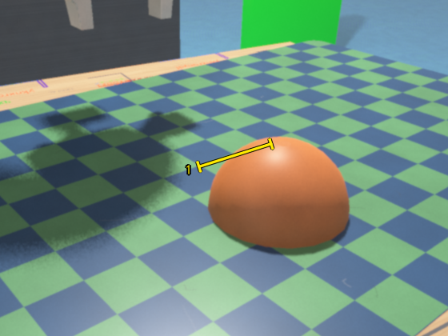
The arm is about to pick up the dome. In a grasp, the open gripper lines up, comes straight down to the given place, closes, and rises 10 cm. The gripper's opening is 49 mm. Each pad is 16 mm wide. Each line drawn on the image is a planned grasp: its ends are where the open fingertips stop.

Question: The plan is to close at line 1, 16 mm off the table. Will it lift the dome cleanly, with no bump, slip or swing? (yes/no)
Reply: no
